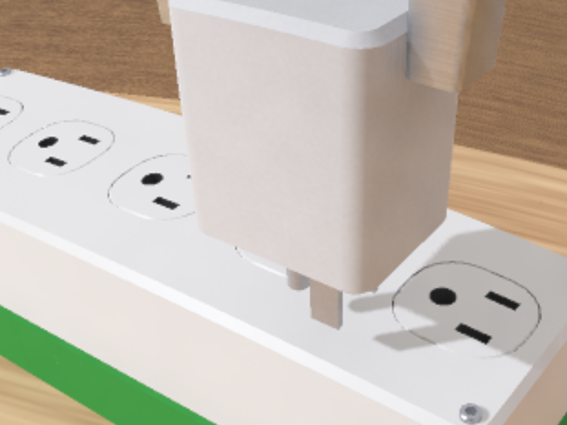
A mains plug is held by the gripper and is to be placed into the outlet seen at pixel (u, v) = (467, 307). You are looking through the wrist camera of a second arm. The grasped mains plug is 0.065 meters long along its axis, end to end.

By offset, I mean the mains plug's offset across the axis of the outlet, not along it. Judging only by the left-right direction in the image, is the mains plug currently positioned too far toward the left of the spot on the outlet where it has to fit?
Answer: Yes

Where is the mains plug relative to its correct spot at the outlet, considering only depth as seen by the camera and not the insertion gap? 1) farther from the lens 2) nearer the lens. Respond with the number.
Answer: 2

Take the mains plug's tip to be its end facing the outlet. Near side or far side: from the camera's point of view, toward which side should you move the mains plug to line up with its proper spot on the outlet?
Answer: Far side
